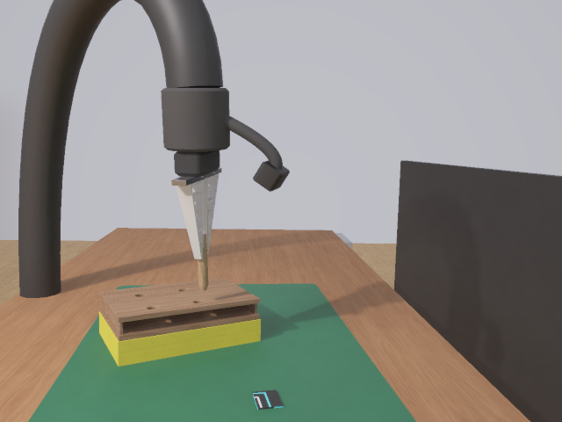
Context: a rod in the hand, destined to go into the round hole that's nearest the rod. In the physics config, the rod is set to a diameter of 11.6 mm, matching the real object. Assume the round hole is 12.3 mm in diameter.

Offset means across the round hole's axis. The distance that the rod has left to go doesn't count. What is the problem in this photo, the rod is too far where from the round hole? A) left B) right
B
